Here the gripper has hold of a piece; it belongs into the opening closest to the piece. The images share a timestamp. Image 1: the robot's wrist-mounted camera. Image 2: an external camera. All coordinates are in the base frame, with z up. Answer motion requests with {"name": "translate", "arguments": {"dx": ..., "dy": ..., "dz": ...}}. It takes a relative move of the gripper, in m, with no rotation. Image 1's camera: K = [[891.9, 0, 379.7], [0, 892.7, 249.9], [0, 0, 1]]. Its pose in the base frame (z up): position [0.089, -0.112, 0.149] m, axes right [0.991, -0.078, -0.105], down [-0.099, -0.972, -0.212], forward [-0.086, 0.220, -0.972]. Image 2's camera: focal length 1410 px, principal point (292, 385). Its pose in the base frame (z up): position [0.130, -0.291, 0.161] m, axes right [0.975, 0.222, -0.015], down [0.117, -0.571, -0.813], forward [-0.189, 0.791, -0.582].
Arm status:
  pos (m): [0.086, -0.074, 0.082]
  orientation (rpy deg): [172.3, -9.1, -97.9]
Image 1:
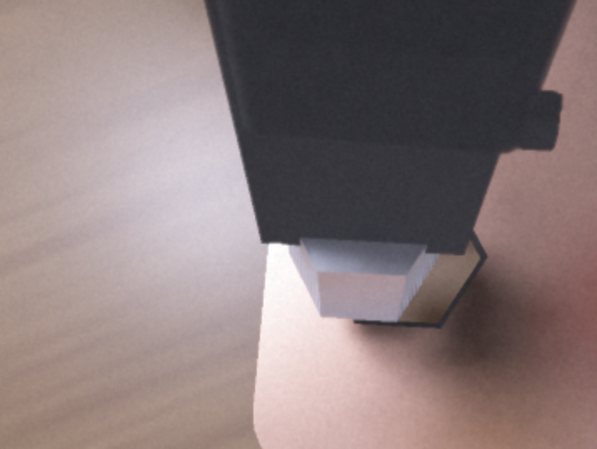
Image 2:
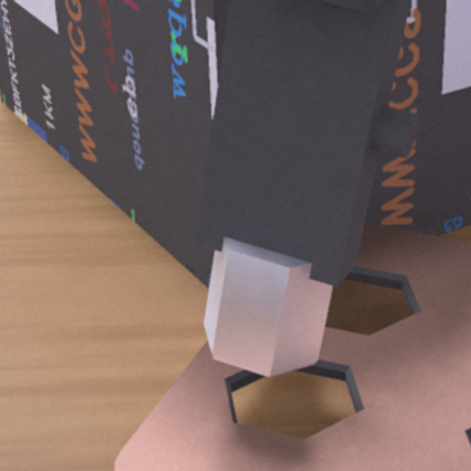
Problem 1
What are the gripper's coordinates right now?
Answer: [0.086, -0.074, 0.082]

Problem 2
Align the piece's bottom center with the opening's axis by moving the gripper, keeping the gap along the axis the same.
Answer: {"name": "translate", "arguments": {"dx": 0.005, "dy": 0.003, "dz": 0.000}}

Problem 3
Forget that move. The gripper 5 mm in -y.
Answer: {"name": "translate", "arguments": {"dx": 0.000, "dy": -0.005, "dz": 0.000}}
